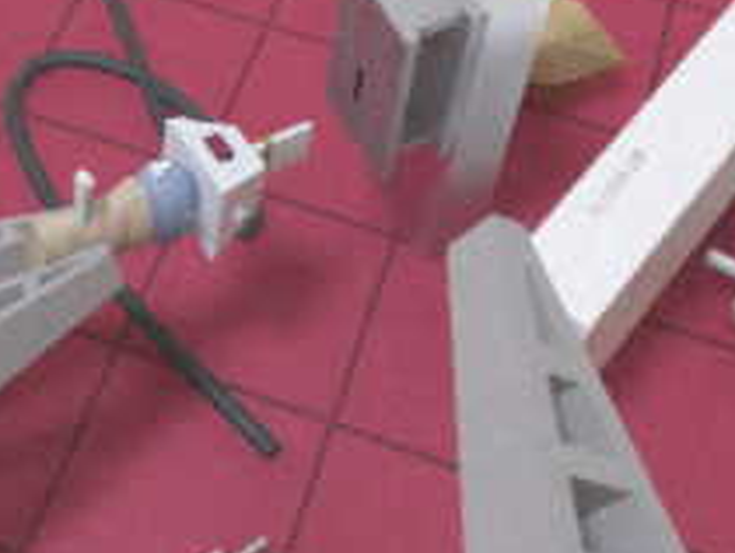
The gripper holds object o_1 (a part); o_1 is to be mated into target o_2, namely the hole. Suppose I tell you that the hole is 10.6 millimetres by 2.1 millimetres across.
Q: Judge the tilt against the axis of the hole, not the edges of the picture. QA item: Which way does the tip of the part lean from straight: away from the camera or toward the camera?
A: The tip leans 8° away from the camera.
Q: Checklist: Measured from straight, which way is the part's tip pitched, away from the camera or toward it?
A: The tip is pitched 8° away from the camera.
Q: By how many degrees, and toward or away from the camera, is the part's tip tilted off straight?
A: 8 degrees, away from the camera.
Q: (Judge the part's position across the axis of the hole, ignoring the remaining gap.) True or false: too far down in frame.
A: True
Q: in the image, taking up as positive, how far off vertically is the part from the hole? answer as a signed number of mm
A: -6.4 mm
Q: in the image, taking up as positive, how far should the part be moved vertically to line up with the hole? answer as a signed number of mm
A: +6.4 mm
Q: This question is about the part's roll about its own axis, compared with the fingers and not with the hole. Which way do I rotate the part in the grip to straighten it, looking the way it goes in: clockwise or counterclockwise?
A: counterclockwise
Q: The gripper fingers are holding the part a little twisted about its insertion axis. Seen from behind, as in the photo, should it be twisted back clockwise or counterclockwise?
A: Counterclockwise
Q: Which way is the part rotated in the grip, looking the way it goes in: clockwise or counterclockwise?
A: clockwise
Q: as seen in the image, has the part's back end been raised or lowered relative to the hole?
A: it's been lowered.
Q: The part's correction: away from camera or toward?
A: Away from the camera.
